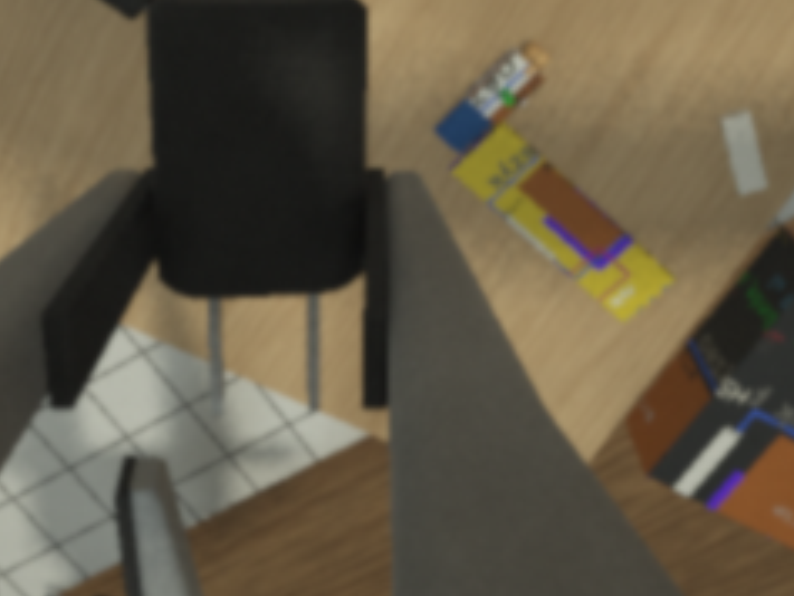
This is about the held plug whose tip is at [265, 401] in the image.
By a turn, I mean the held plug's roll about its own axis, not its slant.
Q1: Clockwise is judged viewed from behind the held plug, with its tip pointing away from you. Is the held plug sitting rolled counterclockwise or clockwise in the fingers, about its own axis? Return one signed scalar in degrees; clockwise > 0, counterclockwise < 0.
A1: -7
